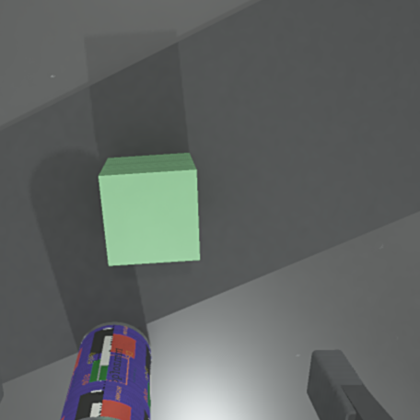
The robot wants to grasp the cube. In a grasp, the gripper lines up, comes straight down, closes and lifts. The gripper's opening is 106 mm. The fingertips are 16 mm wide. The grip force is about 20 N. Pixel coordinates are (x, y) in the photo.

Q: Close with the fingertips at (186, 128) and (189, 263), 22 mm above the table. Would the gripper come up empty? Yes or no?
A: No
